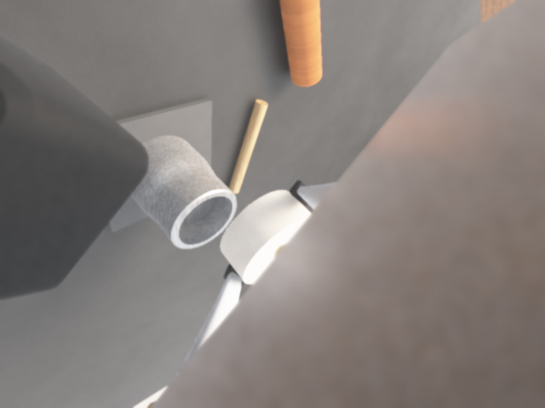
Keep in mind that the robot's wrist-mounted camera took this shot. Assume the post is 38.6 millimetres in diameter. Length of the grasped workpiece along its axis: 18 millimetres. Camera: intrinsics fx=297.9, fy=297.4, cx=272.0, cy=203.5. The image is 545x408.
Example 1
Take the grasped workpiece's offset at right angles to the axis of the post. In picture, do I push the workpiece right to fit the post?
No
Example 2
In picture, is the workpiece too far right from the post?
Yes
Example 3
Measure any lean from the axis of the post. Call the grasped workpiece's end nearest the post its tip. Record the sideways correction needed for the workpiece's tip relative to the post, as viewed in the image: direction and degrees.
Left, 3°
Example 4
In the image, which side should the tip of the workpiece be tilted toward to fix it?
Left
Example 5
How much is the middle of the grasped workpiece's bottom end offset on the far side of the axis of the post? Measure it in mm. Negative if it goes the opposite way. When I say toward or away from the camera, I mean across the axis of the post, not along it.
0
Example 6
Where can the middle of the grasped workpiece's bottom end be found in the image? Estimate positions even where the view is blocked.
(258, 224)
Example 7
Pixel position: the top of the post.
(207, 221)
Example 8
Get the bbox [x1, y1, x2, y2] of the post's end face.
[173, 191, 236, 248]
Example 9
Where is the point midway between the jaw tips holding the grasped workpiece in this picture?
(269, 229)
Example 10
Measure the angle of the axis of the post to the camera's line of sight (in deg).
58°
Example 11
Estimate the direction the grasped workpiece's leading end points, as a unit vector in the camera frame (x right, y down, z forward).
[-0.62, -0.66, 0.42]
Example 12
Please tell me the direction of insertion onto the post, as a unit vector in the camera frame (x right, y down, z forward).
[-0.66, -0.61, 0.43]
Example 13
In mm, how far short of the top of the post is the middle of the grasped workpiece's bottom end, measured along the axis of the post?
21 mm
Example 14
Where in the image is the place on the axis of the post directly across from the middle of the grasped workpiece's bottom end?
(231, 249)
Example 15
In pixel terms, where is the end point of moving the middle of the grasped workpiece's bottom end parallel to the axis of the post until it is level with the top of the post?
(232, 198)
